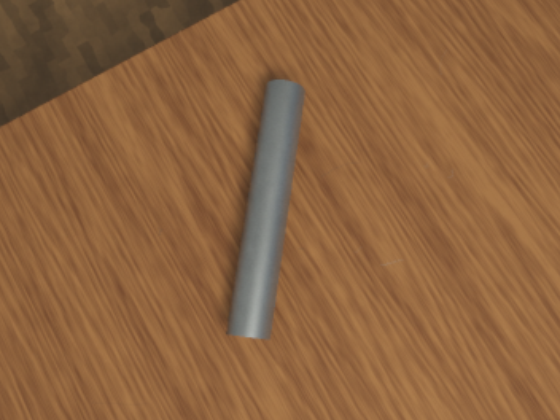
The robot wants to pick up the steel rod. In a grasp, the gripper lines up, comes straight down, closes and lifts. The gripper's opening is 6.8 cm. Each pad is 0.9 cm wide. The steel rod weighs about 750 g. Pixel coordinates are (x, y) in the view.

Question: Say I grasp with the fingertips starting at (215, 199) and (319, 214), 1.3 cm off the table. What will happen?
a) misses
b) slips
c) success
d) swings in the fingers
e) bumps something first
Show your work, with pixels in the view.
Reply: Way in: clear.
The fingers overlap it by 1.4 cm from their tips.
Width at the pads: 2.6 cm
Once gripped, the pads press on it head-on.
Weight: about 750 g
Center of mass: (267, 206), 0.1 cm horizontally from the middle of where it's gripped
The pads can hold that.
Answer: c
